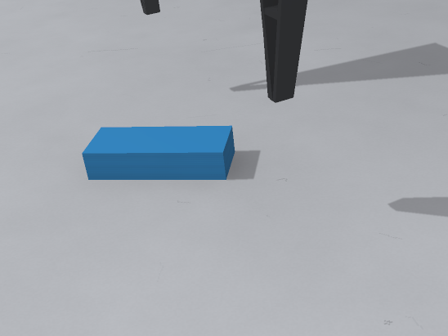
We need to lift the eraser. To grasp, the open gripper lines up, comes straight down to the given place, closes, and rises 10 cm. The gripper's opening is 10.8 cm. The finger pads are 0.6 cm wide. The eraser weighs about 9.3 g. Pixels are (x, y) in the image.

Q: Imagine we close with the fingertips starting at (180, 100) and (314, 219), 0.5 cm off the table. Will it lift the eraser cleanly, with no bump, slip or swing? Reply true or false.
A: false
